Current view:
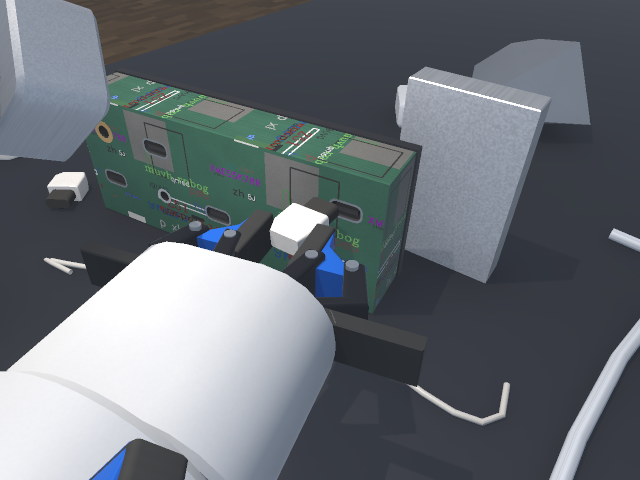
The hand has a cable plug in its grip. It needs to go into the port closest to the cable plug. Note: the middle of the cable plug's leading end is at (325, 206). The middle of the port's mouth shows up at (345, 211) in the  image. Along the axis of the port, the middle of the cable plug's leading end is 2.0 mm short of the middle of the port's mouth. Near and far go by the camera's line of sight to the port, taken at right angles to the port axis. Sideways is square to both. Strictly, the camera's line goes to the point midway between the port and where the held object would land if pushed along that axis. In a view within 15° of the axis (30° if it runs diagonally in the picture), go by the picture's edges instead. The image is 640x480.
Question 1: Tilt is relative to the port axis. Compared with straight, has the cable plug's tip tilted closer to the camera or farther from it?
Closer to the camera.
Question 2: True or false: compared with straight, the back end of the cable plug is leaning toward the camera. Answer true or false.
false
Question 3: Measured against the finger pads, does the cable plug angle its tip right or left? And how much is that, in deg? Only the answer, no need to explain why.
13 deg right
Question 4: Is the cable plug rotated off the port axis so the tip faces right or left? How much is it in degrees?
4 deg right
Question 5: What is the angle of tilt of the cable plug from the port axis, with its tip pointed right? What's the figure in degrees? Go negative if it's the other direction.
4
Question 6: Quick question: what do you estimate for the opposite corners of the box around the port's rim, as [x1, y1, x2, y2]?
[330, 200, 360, 221]
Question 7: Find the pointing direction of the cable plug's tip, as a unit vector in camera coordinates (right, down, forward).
[0.57, -0.54, 0.62]
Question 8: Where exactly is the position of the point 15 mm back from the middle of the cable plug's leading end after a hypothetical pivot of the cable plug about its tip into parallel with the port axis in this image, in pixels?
(308, 224)
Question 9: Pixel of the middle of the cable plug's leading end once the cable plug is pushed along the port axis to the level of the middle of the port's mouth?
(327, 204)
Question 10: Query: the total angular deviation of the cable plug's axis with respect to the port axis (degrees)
7
